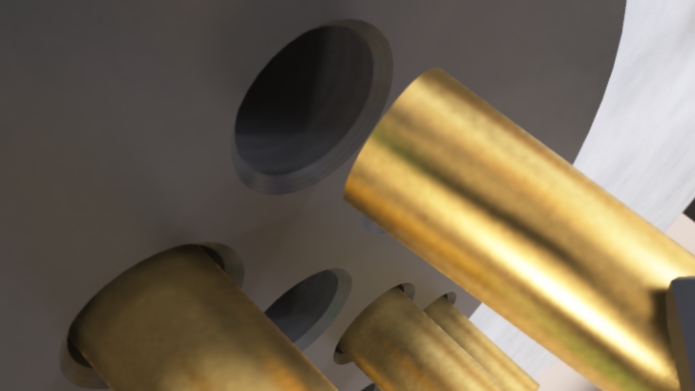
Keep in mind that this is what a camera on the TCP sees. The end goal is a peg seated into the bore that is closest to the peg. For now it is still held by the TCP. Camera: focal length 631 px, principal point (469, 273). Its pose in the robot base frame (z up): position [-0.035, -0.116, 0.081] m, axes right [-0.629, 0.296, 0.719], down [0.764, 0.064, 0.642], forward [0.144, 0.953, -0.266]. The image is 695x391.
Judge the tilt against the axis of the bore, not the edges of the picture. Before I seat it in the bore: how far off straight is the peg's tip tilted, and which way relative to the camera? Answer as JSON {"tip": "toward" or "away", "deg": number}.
{"tip": "toward", "deg": 15.9}
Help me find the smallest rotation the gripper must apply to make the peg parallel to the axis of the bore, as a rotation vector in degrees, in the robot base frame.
[16, 3, 0]
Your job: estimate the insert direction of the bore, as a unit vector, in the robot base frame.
[0.00, 0.00, -1.00]
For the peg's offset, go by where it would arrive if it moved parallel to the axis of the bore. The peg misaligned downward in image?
No
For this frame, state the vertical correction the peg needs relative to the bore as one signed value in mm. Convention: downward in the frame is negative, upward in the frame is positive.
-4.2 mm
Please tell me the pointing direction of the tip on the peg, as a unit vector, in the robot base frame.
[0.05, -0.28, -0.96]
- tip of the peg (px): (393, 136)
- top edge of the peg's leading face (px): (441, 70)
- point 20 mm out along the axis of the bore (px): (421, 204)
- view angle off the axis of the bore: 55.4°
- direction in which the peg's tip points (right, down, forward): [-0.81, -0.59, 0.00]
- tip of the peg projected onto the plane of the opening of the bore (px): (337, 89)
